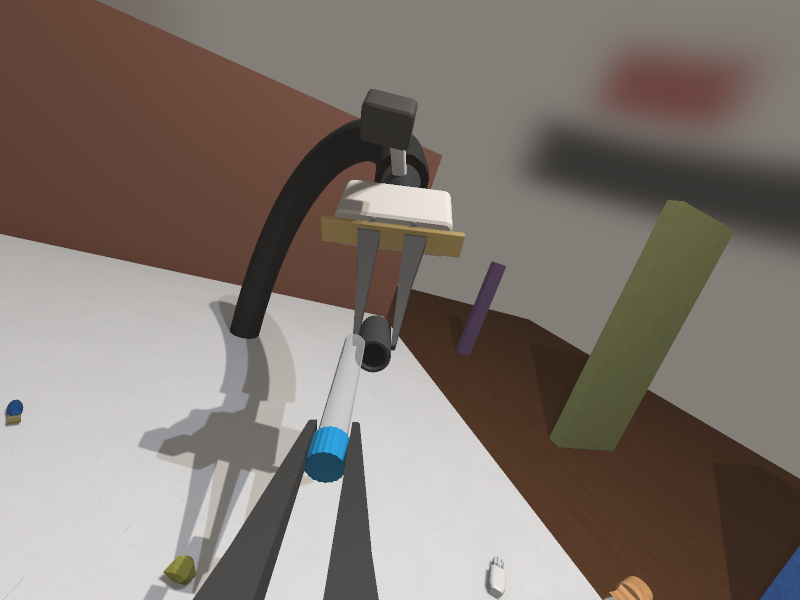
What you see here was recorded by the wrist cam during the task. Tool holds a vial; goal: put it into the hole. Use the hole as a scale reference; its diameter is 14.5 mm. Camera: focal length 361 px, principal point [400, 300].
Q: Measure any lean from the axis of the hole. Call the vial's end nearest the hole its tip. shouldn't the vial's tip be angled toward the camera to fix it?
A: no

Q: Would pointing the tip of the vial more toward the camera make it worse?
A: Yes

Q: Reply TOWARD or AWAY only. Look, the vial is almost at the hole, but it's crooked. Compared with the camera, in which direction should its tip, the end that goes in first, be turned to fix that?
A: AWAY

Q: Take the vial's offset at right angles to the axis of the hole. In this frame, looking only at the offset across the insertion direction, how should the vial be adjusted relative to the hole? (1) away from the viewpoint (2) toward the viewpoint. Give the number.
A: 1

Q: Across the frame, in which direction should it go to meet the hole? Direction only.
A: right

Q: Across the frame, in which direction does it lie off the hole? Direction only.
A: left

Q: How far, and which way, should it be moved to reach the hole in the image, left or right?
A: 11.3 mm right
